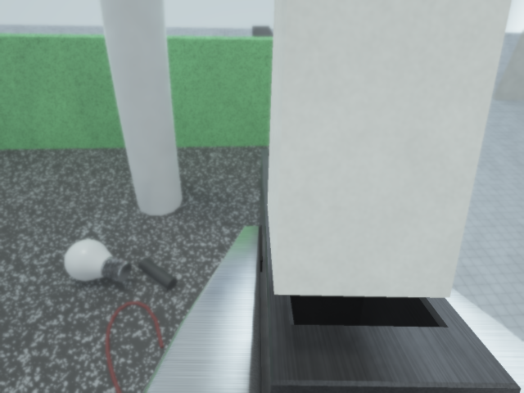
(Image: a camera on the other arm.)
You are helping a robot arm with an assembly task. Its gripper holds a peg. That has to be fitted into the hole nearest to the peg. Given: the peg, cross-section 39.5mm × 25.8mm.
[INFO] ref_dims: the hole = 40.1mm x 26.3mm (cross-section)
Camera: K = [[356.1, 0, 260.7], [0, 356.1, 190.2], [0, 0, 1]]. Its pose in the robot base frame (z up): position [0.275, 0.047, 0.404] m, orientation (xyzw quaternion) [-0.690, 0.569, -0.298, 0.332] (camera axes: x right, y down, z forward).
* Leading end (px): [334, 239]
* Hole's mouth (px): [342, 265]
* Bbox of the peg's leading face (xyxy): [267, 204, 450, 297]
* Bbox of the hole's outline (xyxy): [280, 228, 441, 324]
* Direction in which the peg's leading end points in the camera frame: [-0.03, 0.96, 0.29]
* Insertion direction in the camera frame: [-0.03, 0.95, 0.31]
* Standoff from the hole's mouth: 10.7 mm
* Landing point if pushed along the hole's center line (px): [330, 285]
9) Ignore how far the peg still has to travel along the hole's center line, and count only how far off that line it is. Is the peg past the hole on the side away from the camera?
No
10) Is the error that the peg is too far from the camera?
No
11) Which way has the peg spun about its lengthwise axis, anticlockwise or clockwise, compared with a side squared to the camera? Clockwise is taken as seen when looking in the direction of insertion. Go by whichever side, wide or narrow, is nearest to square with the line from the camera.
Anticlockwise
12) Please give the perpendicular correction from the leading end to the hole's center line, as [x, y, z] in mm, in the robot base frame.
[8.6, -3.1, -2.7]
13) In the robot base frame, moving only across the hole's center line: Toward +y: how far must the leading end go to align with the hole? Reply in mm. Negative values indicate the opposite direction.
-3.1
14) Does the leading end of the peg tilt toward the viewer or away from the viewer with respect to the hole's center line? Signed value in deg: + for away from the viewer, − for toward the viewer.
-1
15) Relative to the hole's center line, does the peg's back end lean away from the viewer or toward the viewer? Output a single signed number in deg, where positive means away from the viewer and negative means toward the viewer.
1
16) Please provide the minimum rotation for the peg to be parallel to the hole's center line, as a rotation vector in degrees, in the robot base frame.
[0, -1, 0]
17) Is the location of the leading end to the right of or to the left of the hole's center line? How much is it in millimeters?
Left, 2.2 mm
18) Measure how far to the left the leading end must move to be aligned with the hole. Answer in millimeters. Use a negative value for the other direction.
-2.2
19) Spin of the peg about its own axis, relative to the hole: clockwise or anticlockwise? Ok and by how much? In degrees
0°
